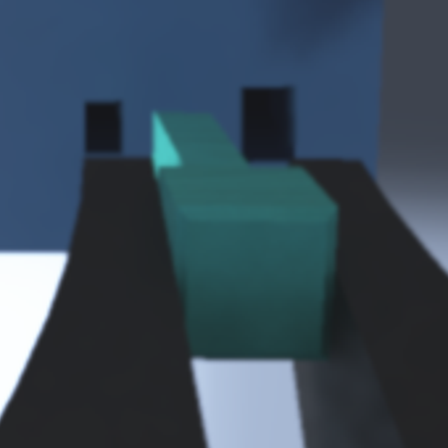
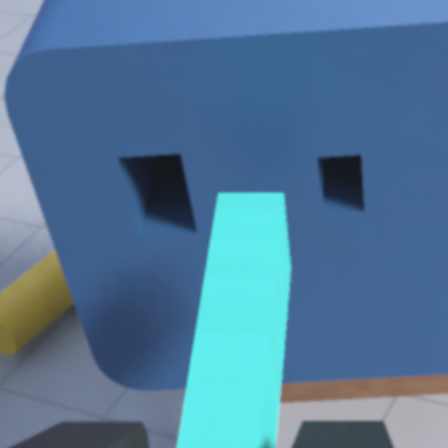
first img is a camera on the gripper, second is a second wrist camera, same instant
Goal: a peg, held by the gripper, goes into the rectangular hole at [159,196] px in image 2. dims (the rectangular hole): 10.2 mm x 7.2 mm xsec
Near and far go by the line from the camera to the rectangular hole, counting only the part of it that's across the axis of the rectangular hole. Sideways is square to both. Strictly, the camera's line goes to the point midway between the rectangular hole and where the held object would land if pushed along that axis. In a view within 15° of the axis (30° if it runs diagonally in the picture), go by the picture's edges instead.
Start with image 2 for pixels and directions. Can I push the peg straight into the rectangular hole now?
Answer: No. Tilt the peg's tail end 5° towards the camera, pivoting on its tip. Twist it 2° counterclockwise, as seen from its tail end. Move the peg 11.2 mm left and 4.3 mm away from the camera. Then slide it straight in.
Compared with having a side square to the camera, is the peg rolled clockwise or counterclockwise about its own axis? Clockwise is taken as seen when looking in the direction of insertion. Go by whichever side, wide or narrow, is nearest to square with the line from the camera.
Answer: Counterclockwise
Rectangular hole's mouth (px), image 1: (268, 124)
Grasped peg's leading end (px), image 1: (181, 151)
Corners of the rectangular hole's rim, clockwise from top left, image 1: (241, 87), (297, 86), (295, 161), (240, 162)
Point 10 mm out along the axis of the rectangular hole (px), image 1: (278, 145)
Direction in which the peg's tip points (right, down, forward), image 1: [-0.02, -0.20, 0.98]
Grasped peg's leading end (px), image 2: (255, 232)
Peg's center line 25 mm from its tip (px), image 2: (235, 402)
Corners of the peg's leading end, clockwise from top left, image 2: (218, 193), (283, 193), (290, 268), (230, 268)
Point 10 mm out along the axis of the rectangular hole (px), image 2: (148, 246)
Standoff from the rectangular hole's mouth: 9.7 mm
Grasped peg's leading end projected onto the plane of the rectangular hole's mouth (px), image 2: (260, 184)
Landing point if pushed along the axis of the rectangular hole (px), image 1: (176, 131)
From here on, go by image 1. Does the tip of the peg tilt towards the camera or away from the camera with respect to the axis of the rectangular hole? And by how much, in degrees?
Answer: Away, 3°
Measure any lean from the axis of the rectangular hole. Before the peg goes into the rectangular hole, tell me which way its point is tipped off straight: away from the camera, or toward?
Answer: Away
